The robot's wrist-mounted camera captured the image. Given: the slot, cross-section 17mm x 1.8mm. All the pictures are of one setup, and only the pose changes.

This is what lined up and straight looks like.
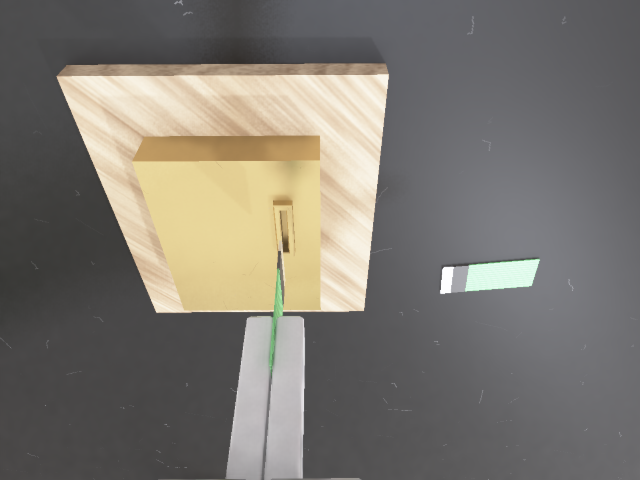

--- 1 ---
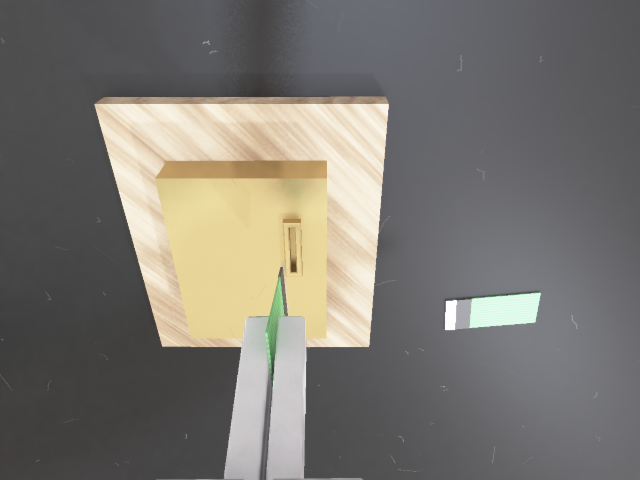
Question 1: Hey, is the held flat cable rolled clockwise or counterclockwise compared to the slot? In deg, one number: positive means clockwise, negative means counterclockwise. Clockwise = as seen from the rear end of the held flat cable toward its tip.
-4

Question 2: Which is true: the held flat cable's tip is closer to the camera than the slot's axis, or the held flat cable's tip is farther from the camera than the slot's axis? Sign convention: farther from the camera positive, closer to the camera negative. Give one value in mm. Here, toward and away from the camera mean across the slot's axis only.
2.7

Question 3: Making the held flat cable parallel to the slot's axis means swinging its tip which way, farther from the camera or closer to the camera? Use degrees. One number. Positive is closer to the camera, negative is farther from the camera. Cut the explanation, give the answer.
13

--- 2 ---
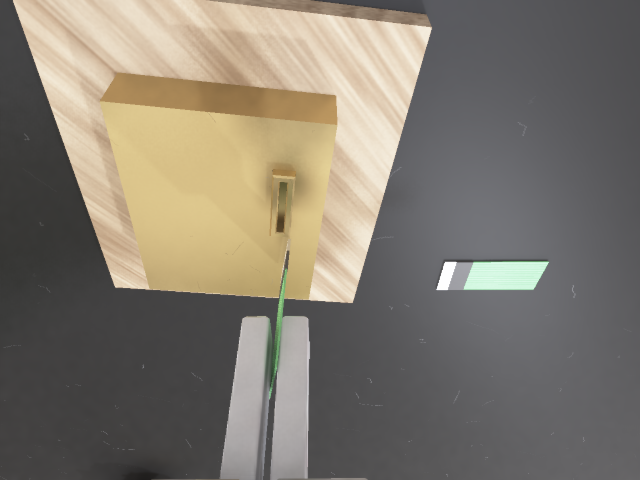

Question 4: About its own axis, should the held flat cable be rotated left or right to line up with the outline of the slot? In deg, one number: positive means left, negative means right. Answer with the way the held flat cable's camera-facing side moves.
3

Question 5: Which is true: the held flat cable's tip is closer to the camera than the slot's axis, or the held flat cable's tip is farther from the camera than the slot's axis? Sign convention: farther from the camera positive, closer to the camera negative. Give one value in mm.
18.1

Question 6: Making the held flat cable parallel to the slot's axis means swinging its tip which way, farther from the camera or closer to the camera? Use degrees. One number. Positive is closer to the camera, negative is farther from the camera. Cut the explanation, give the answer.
0

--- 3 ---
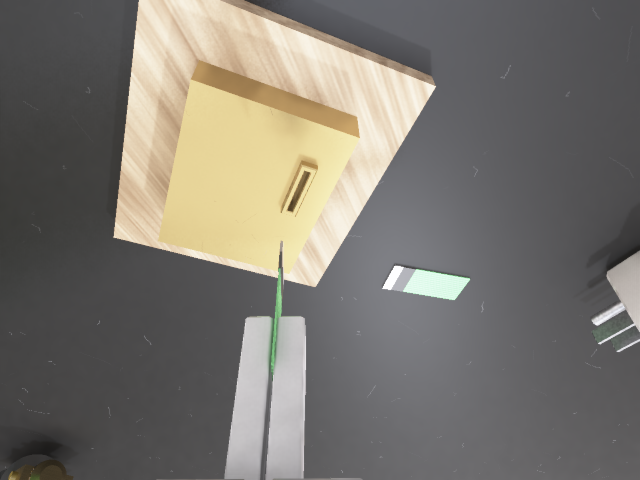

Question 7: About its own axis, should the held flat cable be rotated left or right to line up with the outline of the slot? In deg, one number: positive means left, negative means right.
-19

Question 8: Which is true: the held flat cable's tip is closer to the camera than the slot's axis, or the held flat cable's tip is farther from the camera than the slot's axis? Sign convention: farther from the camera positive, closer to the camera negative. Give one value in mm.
2.8

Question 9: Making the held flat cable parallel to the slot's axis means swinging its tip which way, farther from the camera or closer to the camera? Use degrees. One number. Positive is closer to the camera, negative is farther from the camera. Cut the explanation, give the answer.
1

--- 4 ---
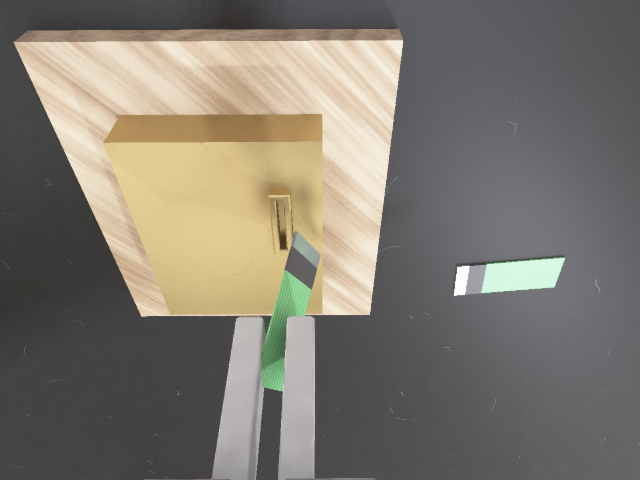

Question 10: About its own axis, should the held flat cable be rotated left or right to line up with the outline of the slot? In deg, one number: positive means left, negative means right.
-18

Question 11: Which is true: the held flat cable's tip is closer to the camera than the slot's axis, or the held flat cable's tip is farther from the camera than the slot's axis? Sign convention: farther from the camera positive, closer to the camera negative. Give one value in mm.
2.4

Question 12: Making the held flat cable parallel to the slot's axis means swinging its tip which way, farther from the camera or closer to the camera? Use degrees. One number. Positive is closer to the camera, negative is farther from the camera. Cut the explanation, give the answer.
-28

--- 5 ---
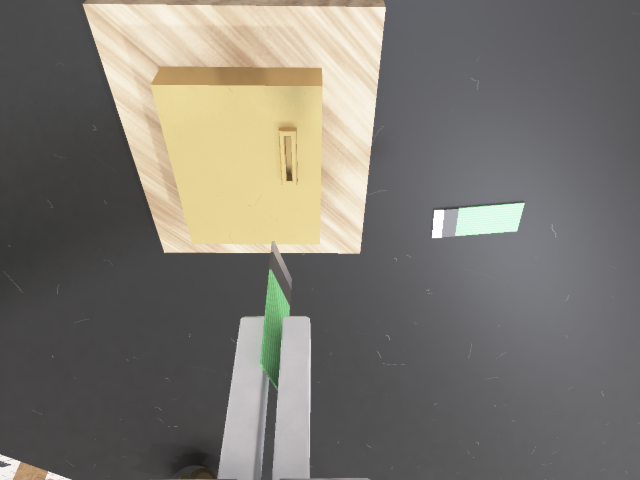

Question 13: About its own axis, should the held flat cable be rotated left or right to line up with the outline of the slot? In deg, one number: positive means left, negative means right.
-15

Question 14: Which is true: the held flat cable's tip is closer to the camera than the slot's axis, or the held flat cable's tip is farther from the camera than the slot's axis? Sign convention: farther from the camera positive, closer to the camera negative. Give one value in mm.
8.8

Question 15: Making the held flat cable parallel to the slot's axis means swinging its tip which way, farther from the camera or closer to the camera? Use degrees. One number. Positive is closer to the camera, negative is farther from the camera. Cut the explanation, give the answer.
0

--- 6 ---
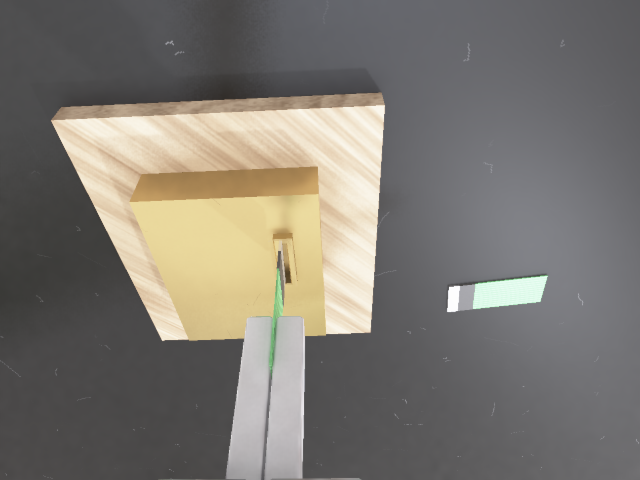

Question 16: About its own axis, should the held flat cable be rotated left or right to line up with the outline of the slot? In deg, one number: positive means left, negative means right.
2

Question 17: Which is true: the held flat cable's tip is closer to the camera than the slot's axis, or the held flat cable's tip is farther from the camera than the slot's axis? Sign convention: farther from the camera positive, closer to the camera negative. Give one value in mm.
-5.6

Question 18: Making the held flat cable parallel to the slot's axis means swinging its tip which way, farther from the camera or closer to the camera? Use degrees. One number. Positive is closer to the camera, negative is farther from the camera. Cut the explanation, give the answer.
0

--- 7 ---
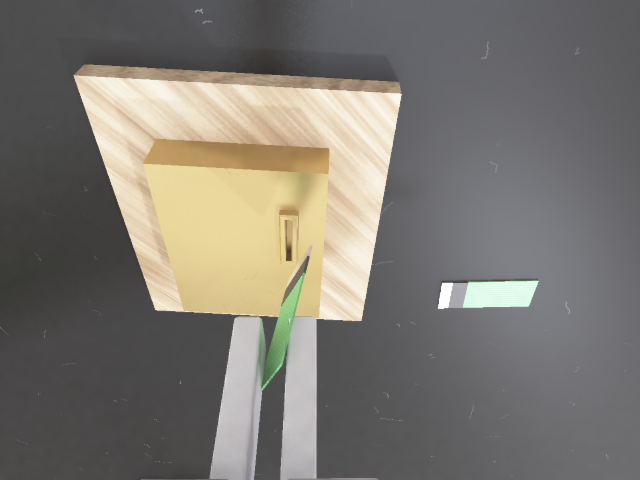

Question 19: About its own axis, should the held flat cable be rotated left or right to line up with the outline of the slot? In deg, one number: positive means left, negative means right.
22

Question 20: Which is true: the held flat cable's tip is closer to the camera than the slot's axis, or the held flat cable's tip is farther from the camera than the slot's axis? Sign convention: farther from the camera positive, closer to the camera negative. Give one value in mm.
-2.6

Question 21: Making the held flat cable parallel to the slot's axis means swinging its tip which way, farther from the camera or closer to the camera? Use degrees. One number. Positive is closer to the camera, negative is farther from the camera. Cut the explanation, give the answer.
1
